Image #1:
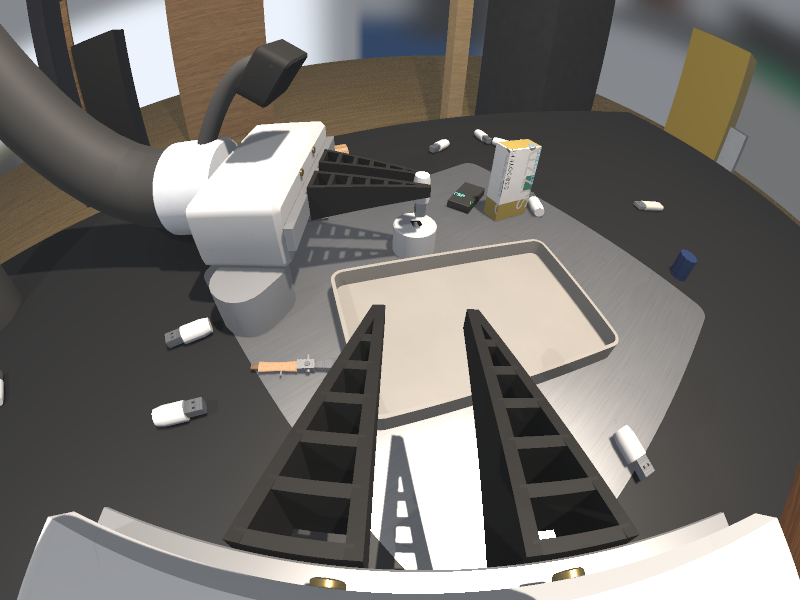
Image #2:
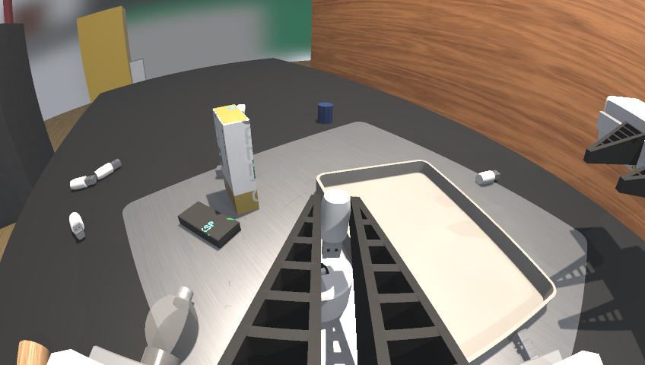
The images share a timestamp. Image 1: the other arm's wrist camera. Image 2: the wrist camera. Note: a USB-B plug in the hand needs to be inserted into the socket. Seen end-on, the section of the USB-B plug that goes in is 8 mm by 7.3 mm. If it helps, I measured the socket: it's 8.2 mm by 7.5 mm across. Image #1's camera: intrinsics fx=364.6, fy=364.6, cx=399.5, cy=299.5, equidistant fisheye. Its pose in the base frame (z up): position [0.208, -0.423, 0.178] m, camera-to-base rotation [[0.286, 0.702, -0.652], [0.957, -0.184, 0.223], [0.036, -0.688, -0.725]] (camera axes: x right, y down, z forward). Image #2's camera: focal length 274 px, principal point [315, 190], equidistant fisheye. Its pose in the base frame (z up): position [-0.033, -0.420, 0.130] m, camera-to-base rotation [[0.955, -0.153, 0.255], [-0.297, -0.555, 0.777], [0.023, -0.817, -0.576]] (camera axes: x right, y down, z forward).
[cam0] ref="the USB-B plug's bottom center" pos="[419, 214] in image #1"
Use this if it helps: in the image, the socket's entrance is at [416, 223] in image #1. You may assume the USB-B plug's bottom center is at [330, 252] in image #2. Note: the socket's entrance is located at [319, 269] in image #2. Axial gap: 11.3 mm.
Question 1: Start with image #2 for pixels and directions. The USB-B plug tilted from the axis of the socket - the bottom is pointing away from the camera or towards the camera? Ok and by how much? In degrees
0 degrees

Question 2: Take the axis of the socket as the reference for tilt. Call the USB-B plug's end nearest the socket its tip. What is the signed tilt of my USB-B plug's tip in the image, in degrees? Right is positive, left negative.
-2°

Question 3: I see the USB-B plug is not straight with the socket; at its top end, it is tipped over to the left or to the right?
It is tipped to the right.
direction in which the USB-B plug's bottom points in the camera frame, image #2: [-0.05, 0.81, 0.58]
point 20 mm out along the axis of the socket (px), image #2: [320, 241]
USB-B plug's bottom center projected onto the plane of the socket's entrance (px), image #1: [418, 227]
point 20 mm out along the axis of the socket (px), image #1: [418, 200]
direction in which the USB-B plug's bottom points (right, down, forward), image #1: [-0.03, 0.67, 0.74]
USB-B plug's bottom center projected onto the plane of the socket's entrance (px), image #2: [328, 267]

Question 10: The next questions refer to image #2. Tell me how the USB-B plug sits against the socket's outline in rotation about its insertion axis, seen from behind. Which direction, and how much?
Clockwise, 11 degrees
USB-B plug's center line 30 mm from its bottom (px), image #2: [336, 201]
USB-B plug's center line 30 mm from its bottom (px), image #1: [422, 178]

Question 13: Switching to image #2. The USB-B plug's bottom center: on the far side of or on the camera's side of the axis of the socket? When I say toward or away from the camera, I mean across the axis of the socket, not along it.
far side

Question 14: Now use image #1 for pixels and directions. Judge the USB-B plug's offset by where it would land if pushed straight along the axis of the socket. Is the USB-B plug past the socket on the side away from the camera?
No
